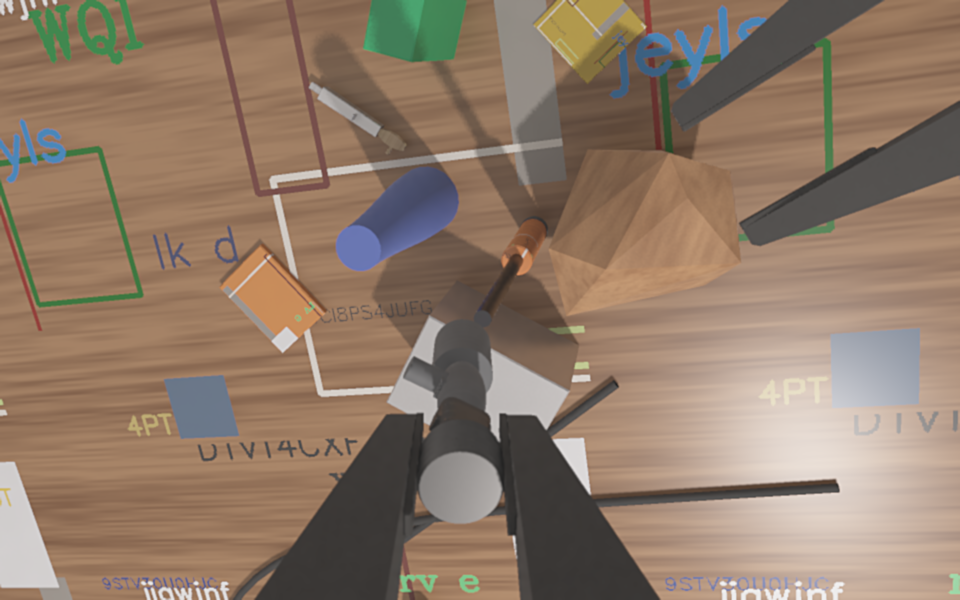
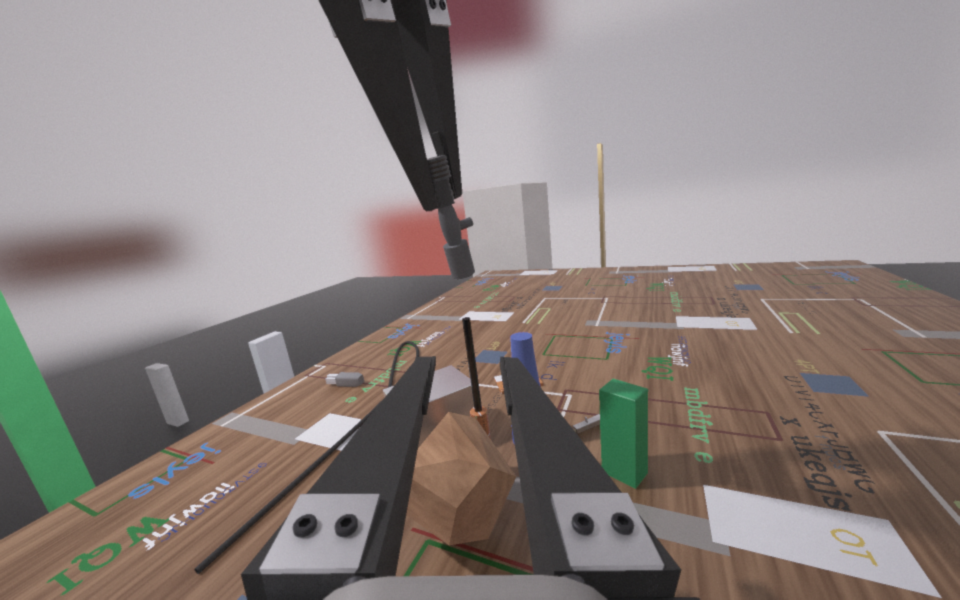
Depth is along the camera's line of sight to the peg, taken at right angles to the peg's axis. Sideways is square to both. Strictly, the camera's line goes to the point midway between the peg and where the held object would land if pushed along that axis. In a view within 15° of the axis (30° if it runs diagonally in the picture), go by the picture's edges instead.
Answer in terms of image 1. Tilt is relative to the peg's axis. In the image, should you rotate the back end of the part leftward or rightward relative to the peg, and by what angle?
Leftward, 11°
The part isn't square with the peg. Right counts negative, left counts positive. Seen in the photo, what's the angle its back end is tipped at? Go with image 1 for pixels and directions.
-11°
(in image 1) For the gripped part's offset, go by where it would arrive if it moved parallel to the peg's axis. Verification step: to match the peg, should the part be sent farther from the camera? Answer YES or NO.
YES
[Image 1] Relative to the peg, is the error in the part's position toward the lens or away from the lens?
Toward the lens
